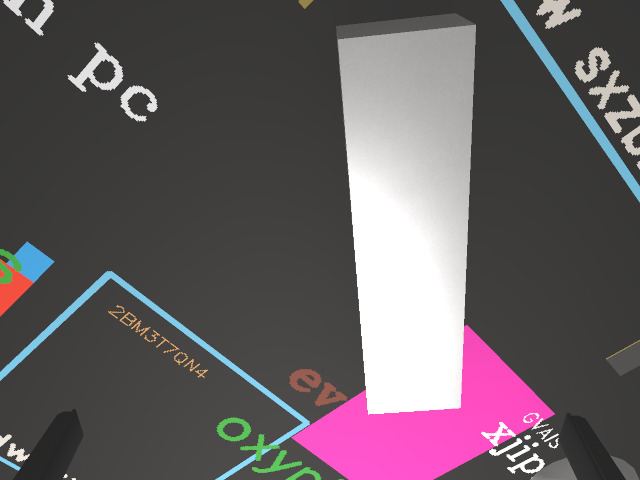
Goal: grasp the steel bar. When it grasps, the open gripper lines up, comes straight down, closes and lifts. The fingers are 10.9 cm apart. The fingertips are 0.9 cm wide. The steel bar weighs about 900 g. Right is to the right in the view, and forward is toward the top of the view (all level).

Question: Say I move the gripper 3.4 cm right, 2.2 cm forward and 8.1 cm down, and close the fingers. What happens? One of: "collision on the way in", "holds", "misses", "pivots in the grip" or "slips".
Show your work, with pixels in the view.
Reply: Open fingertips: (262, 187) and (585, 190)
Their height above the table: 0.3 cm
Way in: clear.
The fingers overlap it by 2.1 cm from their tips.
Width at the pads: 3.4 cm
Once gripped, the pads press on it head-on.
Weight: about 900 g
Center of mass: (405, 240), 1.5 cm horizontally from the middle of where it's gripped
The pads can hold that.
Answer: holds

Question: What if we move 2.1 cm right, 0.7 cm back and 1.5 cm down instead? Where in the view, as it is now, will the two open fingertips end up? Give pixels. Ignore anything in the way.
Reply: (190, 394) and (614, 398)
